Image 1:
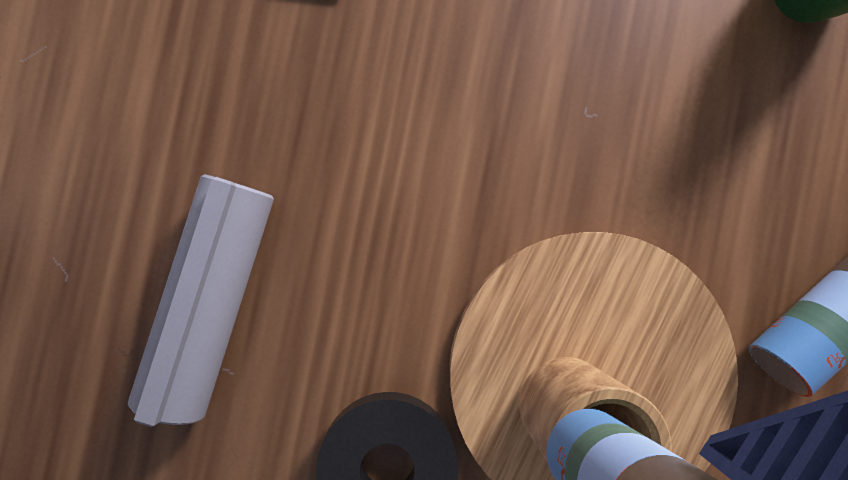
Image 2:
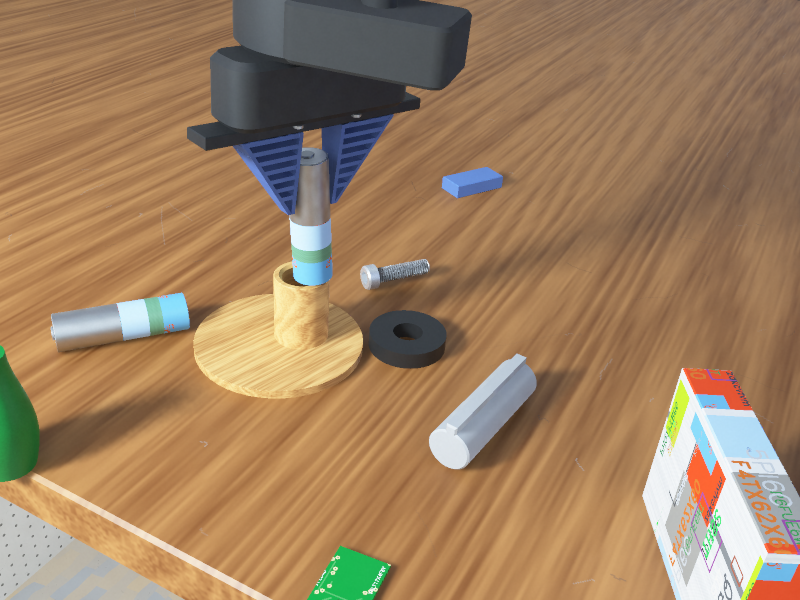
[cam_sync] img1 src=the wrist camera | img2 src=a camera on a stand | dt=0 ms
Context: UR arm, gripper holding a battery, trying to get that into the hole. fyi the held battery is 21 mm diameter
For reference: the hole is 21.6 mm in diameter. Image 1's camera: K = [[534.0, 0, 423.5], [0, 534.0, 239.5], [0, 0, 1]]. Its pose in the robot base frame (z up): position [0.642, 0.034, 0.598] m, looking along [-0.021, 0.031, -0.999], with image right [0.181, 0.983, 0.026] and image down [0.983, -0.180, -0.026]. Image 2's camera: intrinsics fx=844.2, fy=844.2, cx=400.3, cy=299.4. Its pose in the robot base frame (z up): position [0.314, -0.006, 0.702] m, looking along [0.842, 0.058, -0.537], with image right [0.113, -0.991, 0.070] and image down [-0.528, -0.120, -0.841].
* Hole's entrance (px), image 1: (612, 448)
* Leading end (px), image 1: (587, 452)
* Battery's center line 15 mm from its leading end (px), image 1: (613, 473)
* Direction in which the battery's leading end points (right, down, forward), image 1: [-0.06, 0.08, 0.99]
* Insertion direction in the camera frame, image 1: [-0.03, 0.03, 1.00]
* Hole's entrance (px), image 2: (301, 274)
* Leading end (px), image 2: (313, 275)
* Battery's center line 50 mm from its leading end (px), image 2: (308, 192)
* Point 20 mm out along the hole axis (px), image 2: (302, 241)
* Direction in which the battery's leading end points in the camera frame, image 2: [-0.02, 0.82, 0.57]
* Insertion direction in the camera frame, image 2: [-0.07, 0.84, 0.54]
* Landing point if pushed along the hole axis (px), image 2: (313, 276)
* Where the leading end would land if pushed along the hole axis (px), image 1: (586, 450)
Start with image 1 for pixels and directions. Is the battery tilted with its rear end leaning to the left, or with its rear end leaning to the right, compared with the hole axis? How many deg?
Right, 2 degrees
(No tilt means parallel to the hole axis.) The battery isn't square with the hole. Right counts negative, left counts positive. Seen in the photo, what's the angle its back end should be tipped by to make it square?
2°
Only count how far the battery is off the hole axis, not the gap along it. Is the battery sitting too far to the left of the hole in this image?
Yes
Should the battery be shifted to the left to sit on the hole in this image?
No
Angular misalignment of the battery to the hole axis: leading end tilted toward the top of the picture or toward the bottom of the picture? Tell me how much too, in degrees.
Down, 3 degrees
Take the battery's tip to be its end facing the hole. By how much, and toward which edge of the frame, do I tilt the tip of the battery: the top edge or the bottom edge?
3° toward the top edge
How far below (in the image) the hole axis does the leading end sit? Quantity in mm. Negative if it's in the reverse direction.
0.4
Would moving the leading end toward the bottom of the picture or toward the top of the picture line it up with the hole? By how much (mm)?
Up, 0.4 mm
